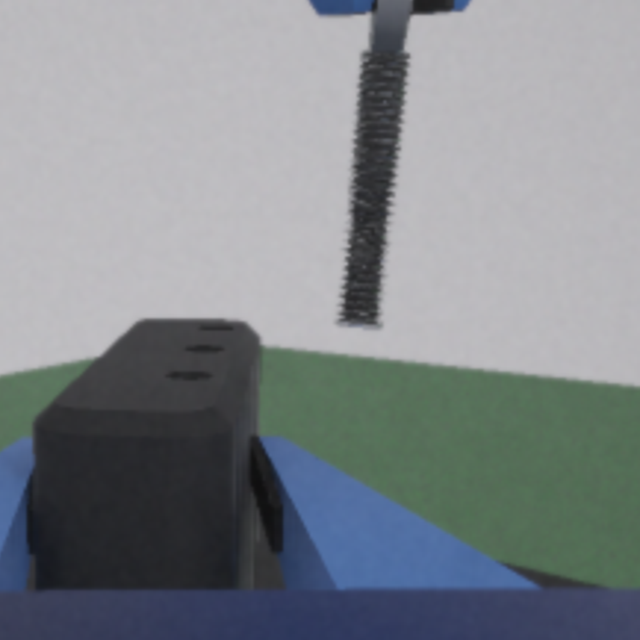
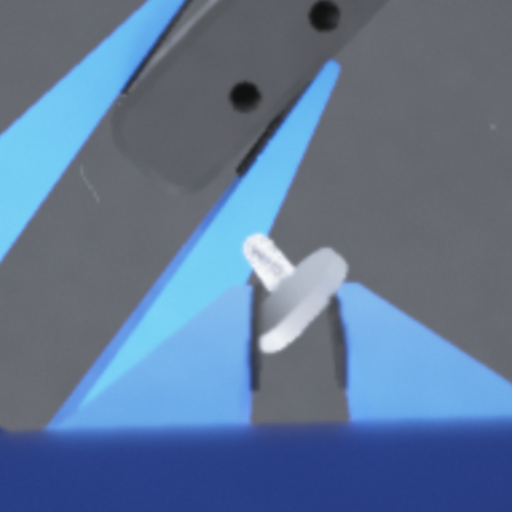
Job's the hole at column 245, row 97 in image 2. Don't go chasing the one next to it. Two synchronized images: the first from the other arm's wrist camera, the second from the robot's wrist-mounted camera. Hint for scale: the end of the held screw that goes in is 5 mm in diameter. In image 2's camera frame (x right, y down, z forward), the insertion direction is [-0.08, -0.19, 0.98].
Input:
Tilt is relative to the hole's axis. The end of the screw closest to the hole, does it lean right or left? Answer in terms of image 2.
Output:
It leans left.
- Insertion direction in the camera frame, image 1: [0.00, 0.99, 0.17]
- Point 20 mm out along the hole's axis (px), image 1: [191, 201]
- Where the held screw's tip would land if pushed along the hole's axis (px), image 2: [254, 236]

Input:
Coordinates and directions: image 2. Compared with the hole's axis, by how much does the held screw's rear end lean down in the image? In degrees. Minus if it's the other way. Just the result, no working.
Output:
-1

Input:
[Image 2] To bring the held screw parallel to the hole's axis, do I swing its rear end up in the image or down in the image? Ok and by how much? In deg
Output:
Down, 1°
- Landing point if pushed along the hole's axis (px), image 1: [355, 409]
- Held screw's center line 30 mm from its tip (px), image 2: [294, 295]
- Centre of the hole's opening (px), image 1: [189, 375]
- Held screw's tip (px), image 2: [258, 248]
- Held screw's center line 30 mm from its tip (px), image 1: [389, 17]
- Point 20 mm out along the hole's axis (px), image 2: [252, 111]

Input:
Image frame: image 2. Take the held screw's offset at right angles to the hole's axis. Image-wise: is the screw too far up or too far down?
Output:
Too far down

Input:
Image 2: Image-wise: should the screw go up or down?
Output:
Up
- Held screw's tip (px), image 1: [358, 326]

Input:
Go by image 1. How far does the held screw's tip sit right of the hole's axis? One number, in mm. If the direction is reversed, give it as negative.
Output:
17.8

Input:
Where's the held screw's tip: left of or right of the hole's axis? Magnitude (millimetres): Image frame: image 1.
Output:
Right, 17.8 mm
